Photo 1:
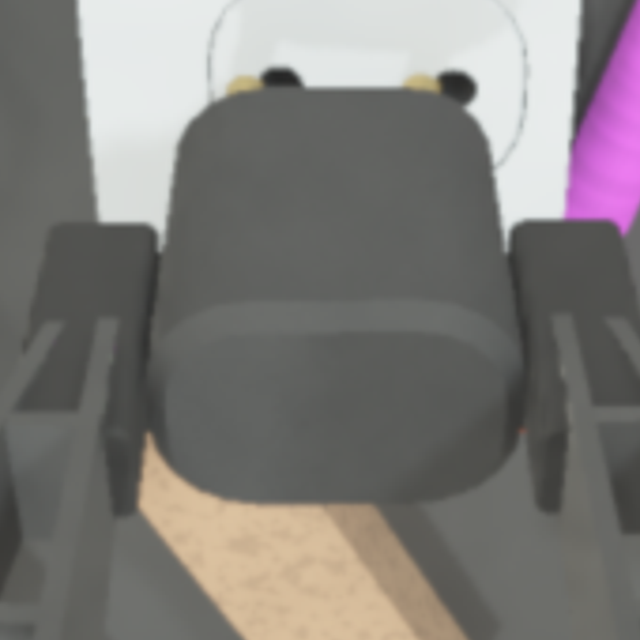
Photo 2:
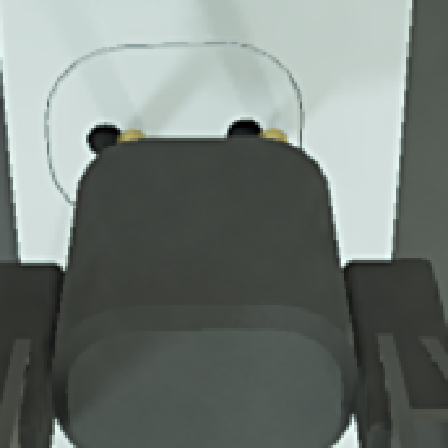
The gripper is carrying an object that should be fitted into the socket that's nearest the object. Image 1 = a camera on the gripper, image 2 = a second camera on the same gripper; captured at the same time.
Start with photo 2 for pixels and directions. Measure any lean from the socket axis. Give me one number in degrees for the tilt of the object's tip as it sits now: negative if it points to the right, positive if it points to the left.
-3°

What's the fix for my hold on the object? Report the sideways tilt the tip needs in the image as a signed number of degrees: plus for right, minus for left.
-3°
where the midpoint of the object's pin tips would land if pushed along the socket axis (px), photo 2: [202, 138]

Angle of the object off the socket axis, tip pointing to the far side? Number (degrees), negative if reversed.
0

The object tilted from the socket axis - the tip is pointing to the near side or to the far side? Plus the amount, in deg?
0°
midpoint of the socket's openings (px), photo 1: [367, 87]
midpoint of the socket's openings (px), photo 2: [175, 137]
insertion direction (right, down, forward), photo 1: [0.04, -0.57, 0.82]
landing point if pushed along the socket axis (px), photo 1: [333, 85]
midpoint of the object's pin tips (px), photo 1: [332, 89]
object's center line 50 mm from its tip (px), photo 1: [335, 383]
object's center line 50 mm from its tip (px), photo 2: [204, 372]
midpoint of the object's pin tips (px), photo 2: [202, 140]
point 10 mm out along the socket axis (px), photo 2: [178, 174]
